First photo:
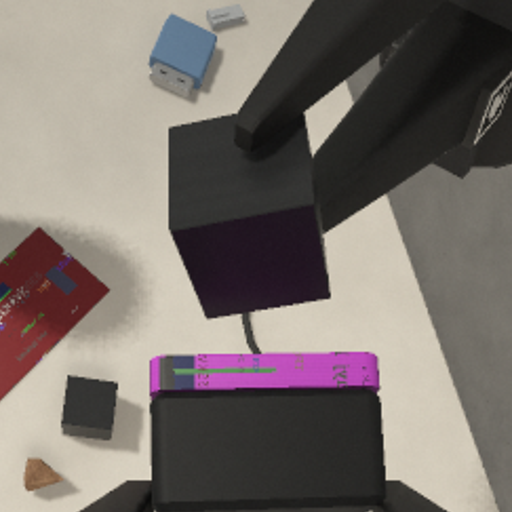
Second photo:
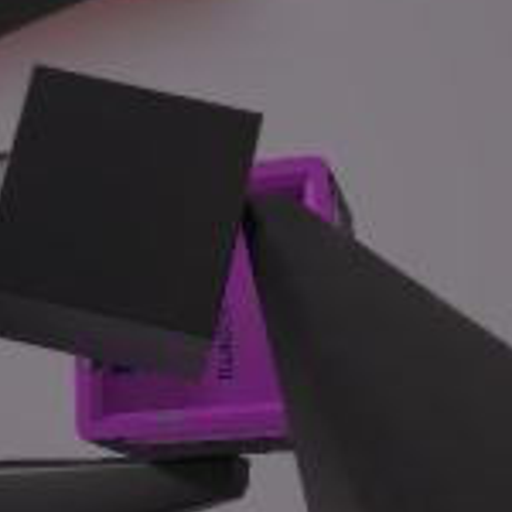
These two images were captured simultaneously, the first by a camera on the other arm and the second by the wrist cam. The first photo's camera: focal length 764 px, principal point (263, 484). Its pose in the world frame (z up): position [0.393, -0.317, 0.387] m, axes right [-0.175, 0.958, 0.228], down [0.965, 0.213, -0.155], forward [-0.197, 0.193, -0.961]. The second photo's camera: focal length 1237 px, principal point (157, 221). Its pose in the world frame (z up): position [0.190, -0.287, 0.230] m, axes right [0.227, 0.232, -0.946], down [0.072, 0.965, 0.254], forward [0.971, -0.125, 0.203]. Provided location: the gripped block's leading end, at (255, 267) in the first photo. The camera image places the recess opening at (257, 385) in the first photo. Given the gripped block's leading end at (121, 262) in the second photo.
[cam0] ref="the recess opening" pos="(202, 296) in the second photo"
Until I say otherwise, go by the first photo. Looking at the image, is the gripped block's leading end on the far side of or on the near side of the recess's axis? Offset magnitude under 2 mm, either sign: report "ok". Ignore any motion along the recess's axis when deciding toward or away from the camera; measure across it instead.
Near side
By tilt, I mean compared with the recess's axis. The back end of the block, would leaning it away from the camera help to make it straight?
No
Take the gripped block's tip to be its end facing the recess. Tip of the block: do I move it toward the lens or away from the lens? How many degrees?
Away from the lens, 17°
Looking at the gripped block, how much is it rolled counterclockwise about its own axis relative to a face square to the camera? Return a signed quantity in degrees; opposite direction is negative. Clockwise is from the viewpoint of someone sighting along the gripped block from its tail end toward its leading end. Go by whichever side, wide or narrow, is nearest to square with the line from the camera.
-9
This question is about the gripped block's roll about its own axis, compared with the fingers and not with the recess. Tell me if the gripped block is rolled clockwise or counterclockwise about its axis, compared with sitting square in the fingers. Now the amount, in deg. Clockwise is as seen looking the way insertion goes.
Clockwise, 14°
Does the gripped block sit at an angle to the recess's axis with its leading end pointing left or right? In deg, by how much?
Right, 1°
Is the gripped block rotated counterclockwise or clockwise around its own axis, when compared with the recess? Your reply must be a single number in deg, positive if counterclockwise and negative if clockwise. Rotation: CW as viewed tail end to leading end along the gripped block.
-14
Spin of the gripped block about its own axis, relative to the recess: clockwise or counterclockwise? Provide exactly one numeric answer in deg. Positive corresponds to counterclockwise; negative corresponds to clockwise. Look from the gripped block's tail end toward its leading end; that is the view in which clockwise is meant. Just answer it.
-14
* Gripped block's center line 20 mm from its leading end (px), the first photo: (249, 183)
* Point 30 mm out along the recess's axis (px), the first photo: (251, 225)
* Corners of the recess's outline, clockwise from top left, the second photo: (97, 205), (303, 181), (317, 397), (100, 413)
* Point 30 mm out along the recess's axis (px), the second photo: (135, 233)
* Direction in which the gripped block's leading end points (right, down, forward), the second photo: [-0.03, 0.30, 0.95]
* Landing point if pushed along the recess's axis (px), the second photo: (167, 300)
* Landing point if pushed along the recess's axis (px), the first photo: (260, 377)
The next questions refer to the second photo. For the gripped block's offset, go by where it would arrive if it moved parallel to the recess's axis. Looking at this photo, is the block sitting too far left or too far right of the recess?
It's sitting too far left.
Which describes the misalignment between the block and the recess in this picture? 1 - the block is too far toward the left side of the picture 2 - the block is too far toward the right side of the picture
1
